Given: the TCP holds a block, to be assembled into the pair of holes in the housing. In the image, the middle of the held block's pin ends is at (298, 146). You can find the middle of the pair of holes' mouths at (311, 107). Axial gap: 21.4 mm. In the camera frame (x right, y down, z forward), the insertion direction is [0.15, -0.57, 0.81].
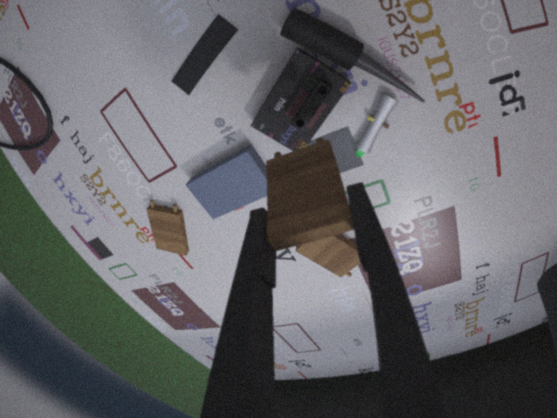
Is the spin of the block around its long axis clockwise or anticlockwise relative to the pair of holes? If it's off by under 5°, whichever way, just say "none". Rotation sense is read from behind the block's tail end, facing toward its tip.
Clockwise

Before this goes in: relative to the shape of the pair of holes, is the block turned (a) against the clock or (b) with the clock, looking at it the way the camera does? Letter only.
b
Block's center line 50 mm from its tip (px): (308, 210)
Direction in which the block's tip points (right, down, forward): [-0.04, -0.72, 0.69]
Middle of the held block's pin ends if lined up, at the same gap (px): (308, 117)

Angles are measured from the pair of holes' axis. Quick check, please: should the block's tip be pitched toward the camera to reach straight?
No

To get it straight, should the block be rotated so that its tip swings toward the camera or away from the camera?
Away from the camera

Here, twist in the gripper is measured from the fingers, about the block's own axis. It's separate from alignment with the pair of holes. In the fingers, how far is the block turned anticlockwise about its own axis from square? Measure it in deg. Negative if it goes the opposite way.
0.1

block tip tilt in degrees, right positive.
-13.2

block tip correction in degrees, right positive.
13.2
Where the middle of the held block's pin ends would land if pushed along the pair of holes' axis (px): (301, 133)

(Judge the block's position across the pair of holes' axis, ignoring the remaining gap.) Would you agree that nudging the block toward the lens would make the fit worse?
No

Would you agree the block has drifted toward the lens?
No
